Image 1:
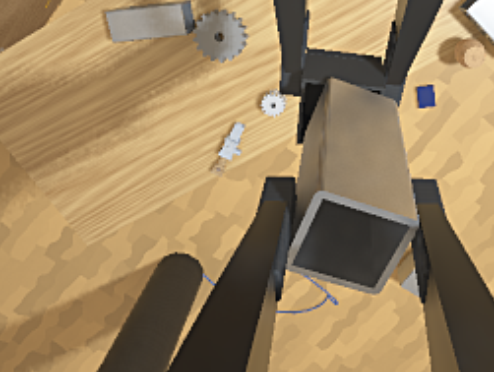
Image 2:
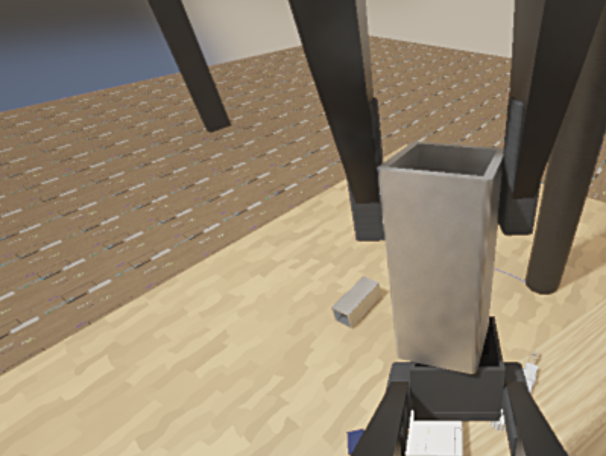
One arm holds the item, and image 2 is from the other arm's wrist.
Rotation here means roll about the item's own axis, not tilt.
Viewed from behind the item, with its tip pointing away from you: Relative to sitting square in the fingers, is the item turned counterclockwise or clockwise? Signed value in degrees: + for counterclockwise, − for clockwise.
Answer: -20
